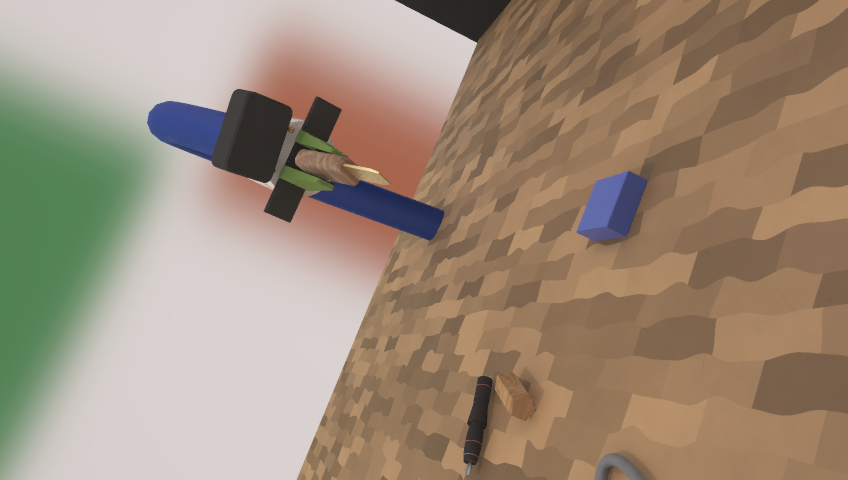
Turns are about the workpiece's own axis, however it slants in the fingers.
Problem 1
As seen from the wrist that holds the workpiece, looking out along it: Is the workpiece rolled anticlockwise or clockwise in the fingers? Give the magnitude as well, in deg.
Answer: 12° anticlockwise

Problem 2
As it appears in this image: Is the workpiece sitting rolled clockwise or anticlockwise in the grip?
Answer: clockwise

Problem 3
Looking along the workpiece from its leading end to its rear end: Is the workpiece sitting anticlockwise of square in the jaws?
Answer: no

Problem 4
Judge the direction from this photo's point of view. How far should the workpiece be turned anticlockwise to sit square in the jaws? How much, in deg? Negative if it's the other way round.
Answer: 12
